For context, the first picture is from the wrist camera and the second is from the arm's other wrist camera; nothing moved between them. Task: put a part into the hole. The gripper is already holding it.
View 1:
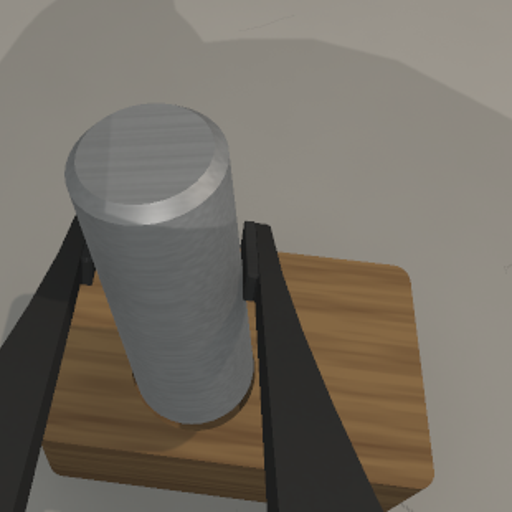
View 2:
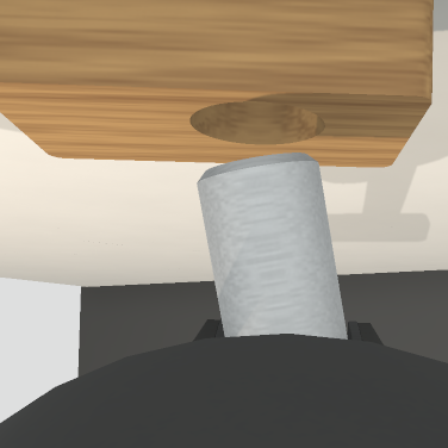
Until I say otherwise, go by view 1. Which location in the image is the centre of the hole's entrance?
(193, 364)
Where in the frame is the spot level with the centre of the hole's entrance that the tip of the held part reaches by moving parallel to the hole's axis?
(192, 382)
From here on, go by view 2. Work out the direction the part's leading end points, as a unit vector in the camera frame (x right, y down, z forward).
[-0.17, -0.98, -0.11]
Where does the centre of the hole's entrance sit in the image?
(257, 125)
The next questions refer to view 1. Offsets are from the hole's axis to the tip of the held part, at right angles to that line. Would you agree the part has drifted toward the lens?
Yes
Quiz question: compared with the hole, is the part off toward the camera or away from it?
Toward it
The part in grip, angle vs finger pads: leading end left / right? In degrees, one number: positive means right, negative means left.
11
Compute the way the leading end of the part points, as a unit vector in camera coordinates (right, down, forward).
[0.14, 0.73, 0.66]
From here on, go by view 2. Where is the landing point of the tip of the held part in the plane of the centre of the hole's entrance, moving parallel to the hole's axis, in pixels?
(257, 118)
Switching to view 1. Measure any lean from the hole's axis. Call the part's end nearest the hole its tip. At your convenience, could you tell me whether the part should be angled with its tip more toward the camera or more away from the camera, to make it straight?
Away
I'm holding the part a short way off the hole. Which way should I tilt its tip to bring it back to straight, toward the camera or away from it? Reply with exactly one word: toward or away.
away
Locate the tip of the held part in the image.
(194, 368)
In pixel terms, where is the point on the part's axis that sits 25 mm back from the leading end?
(180, 304)
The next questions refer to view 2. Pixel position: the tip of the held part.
(256, 163)
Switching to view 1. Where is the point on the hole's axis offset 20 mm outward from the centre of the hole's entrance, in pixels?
(200, 331)
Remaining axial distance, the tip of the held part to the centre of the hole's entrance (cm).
0.9 cm
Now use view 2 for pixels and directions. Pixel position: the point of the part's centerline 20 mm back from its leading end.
(273, 260)
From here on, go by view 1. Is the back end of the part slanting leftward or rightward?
It slants leftward.
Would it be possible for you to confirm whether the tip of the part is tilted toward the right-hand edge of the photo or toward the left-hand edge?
It is tilted toward the right-hand edge.
